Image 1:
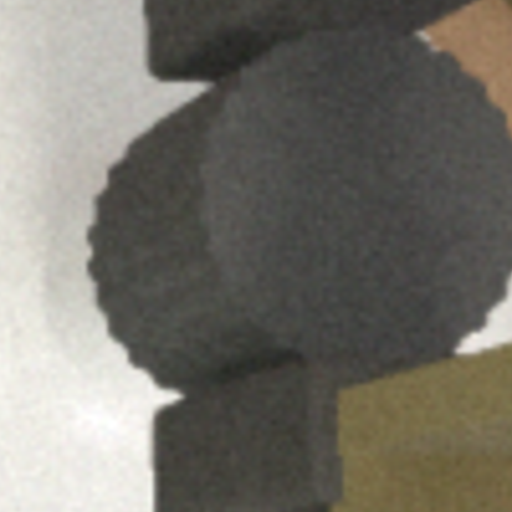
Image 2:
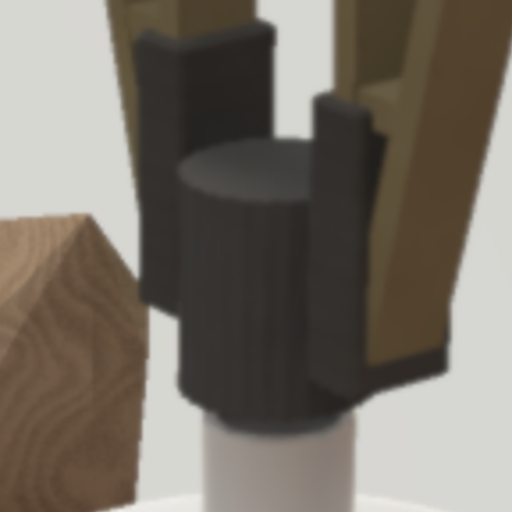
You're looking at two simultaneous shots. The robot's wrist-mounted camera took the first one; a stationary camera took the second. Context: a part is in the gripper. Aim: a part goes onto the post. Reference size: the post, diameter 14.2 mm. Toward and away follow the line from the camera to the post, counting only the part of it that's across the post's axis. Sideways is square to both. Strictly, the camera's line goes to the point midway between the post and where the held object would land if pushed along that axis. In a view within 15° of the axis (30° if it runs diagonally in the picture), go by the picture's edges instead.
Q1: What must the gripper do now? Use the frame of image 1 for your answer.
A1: It's lined up and straight, so slide it straight on.
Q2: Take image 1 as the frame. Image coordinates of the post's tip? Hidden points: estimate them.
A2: (220, 261)
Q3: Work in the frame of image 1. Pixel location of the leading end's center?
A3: (237, 257)
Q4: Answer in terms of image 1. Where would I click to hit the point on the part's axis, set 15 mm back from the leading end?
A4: (325, 217)
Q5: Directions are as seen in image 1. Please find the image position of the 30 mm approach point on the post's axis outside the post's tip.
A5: (408, 177)
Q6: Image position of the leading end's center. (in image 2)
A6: (277, 385)
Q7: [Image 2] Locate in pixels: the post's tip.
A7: (279, 412)
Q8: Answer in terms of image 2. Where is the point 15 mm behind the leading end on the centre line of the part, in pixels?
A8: (279, 233)
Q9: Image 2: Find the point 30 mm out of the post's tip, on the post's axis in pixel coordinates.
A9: (283, 104)
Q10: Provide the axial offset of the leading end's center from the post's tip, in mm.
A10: 2.7
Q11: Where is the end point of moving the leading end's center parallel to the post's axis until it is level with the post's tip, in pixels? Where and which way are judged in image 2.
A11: (276, 412)
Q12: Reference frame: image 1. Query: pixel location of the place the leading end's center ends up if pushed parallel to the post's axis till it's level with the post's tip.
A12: (222, 263)
